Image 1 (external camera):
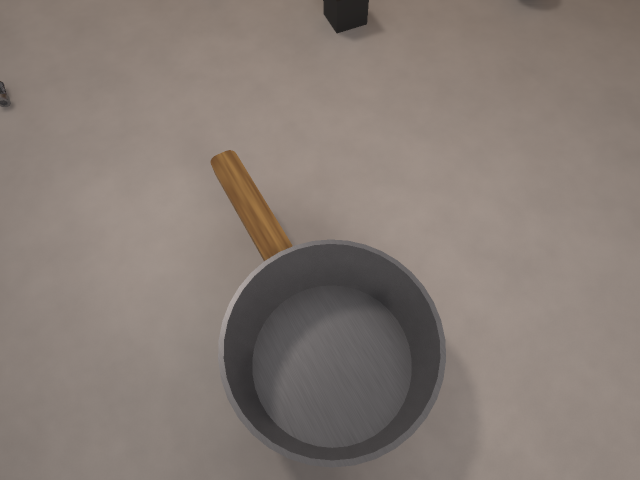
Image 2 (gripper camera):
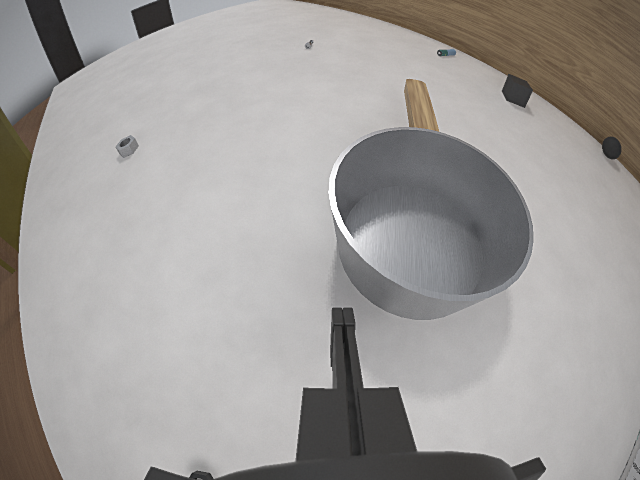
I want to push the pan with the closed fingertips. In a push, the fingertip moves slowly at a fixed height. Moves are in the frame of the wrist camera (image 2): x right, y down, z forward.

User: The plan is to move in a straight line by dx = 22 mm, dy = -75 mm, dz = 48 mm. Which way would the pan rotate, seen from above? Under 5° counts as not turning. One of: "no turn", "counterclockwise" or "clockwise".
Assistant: clockwise
